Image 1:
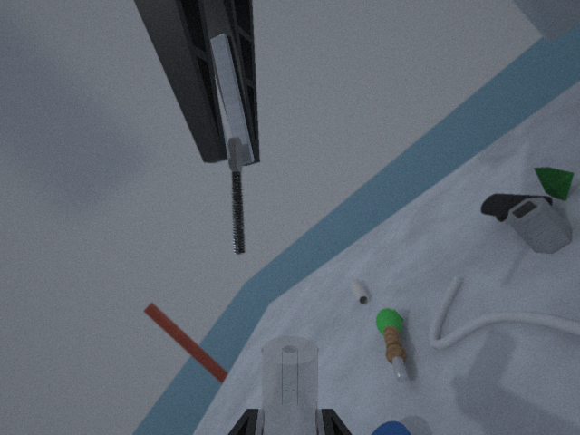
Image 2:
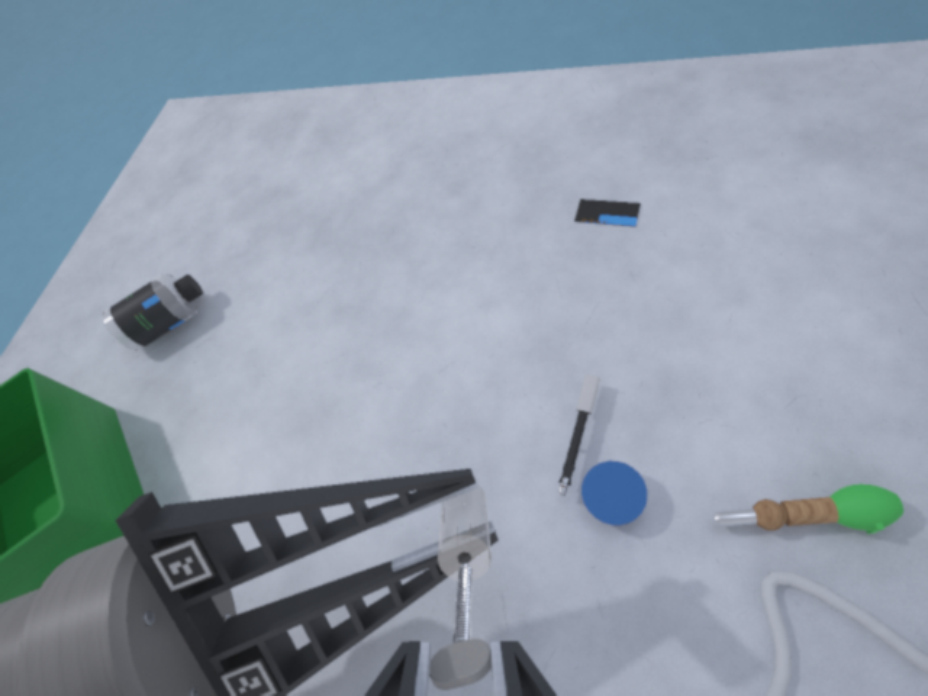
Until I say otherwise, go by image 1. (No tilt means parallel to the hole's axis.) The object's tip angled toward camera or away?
away
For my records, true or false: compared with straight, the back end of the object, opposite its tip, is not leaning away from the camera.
True
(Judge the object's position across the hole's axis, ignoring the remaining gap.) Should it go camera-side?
Yes.
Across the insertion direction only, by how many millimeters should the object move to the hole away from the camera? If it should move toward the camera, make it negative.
-7.2 mm
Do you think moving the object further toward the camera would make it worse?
No
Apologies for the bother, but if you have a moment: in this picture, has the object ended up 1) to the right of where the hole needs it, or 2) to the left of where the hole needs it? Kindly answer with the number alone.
2
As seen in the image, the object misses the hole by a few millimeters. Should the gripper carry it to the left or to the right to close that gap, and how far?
To the right, 15.8 mm
